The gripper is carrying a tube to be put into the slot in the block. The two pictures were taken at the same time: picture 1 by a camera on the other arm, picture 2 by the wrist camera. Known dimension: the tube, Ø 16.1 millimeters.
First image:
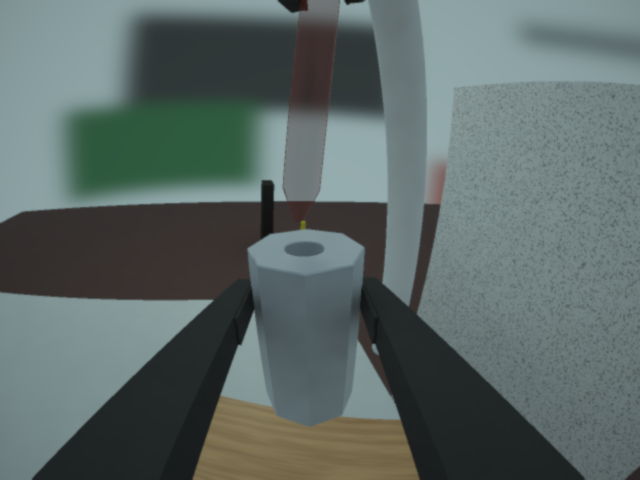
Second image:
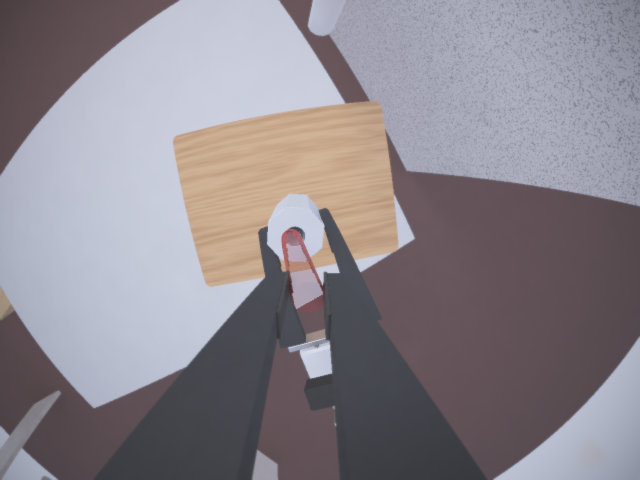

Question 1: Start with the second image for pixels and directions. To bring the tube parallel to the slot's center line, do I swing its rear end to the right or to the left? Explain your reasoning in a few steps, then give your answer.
Leading end at [289, 234]
50 mm back along its center line: [295, 253]
If it were straight, that would be at [287, 253]
The difference has a component of 8.2 px to the right
At about 1.52 px/mm, that's 8.2 / 1.52 = 5.4 mm
Its rear end leans asin(5.4 / 50) = 6° that way, so its leading end points to the left
Answer: left
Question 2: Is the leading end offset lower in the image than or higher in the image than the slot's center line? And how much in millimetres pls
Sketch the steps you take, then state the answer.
Leading end at [289, 234], slot at [295, 236]
Gap along the axis ≈ 10.8 mm
Pushed straight in, it lands at [290, 231]
Its miss has a component of 5.4 px toward the top of the picture
Scale that way ≈ 1.13 px/mm
Offset = 5.4 / 1.13 = 4.8 mm
Answer: higher, 4.8 mm
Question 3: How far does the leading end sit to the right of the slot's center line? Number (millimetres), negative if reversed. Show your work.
Leading end at [289, 234], slot at [295, 236]
Gap along the axis ≈ 10.8 mm
Pushed straight in, it lands at [290, 231]
Its miss has a component of 4.8 px to the left
Scale that way ≈ 1.16 px/mm
Offset = 4.8 / 1.16 = 4.1 mm
Answer: -4.1
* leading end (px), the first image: [298, 220]
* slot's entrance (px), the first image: [304, 248]
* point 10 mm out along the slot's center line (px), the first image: [303, 226]
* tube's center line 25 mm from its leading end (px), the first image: [303, 164]
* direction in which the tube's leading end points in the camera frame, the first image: [-0.10, 0.93, 0.36]
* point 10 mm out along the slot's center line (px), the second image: [294, 239]
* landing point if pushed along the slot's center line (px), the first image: [299, 243]
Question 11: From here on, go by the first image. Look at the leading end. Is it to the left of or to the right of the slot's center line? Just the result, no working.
left
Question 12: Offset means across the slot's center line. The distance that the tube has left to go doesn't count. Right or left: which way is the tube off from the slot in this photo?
It's off to the left.
